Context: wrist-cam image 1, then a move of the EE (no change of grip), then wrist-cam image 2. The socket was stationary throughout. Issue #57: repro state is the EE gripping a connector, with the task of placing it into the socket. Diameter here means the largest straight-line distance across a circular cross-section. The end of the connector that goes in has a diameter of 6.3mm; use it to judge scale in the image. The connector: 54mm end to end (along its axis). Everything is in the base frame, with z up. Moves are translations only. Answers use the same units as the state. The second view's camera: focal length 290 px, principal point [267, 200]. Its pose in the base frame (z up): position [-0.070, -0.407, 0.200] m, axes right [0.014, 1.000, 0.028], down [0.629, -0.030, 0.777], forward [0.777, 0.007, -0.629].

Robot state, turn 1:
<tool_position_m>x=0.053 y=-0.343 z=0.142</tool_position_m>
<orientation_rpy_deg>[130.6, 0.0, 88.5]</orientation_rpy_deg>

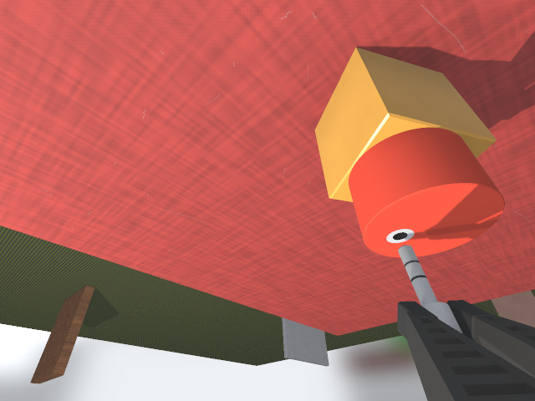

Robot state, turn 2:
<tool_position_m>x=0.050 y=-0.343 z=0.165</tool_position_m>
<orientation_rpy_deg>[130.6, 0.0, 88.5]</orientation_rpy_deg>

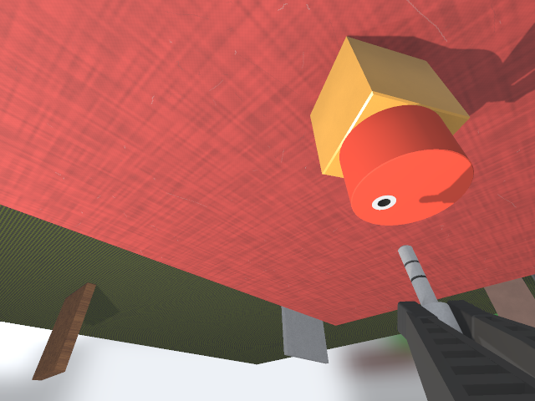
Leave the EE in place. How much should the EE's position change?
x=0.000 y=0.000 z=0.000

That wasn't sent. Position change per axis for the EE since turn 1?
x=-0.003 y=0.000 z=0.023
